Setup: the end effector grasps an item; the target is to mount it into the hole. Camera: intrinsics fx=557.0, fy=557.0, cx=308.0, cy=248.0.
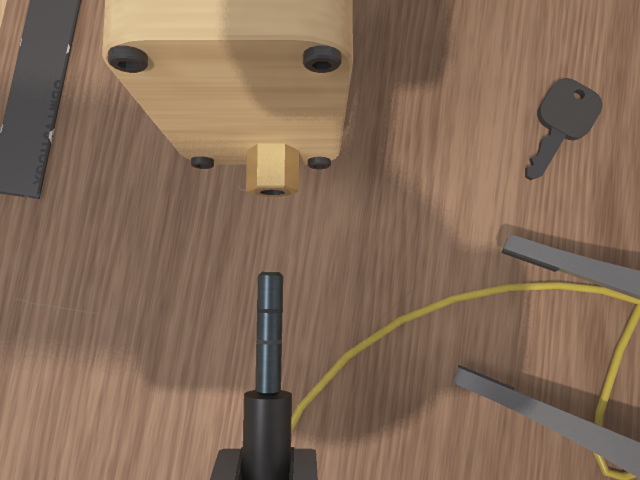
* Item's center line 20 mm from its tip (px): (268, 353)
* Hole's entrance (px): (272, 192)
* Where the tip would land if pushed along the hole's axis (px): (271, 187)
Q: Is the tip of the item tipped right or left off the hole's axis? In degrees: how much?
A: 0 degrees
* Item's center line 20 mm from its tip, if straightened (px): (269, 353)
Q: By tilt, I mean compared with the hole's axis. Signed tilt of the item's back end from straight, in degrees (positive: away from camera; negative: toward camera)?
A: +5°
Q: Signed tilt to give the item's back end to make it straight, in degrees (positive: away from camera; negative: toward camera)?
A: -5°
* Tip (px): (270, 271)
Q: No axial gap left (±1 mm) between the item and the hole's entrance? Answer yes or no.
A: No
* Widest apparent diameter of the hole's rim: 25 px
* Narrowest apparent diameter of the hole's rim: 6 px
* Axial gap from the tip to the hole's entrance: 21.4 mm
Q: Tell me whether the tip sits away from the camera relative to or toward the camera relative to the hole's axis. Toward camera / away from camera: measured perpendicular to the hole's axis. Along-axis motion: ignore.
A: Toward
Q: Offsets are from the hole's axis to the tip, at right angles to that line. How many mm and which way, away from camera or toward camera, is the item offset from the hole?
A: 5.7 mm toward the camera.
